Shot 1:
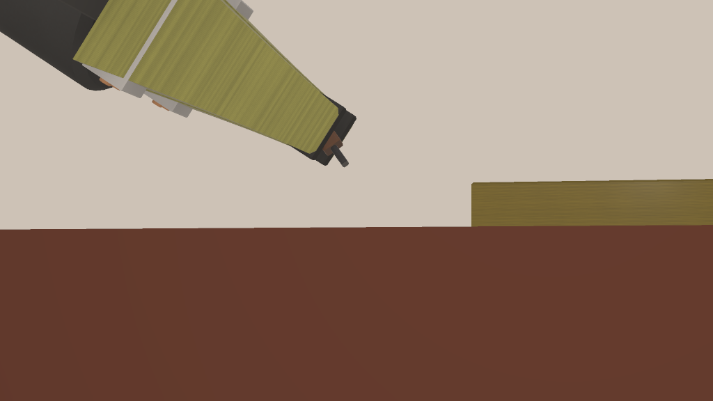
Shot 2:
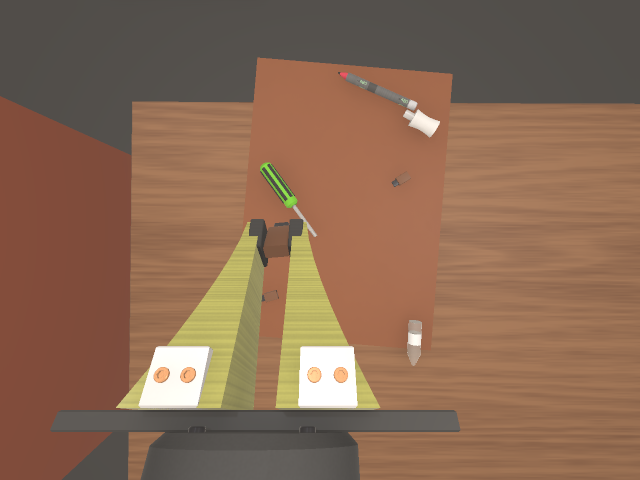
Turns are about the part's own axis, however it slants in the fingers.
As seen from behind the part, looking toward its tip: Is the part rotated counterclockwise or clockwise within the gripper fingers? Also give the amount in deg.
counterclockwise, 6°
